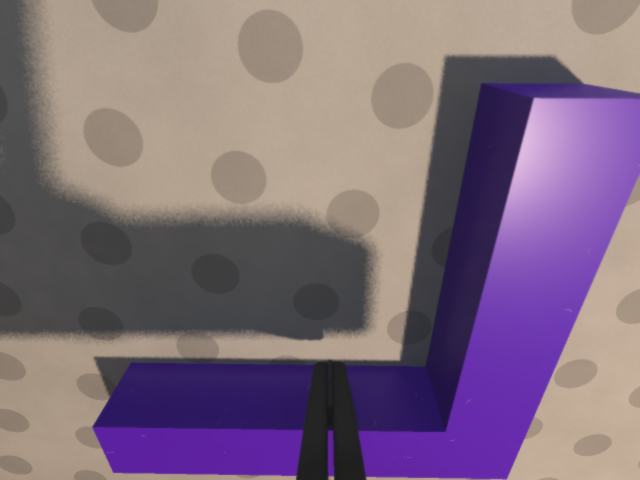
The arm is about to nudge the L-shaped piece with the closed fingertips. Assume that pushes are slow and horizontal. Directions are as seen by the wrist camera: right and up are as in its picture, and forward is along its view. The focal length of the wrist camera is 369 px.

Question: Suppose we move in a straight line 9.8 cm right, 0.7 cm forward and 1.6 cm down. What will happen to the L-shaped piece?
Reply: It slides along with almost no turn.
